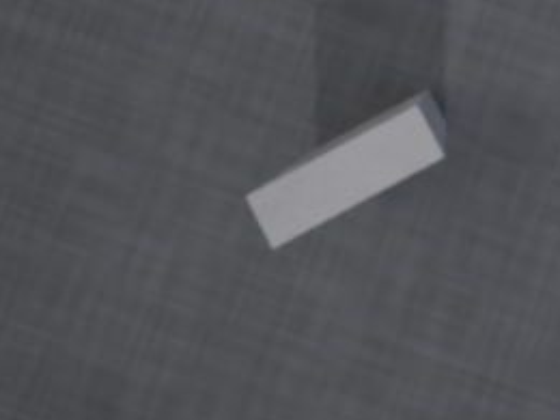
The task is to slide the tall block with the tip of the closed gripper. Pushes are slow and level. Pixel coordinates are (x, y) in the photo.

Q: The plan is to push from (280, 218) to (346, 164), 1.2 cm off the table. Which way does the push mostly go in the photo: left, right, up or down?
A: right

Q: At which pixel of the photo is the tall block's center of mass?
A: (366, 151)

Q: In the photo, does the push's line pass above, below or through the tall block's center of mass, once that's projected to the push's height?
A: Through it

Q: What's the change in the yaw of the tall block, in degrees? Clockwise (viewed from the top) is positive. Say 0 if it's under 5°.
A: 0
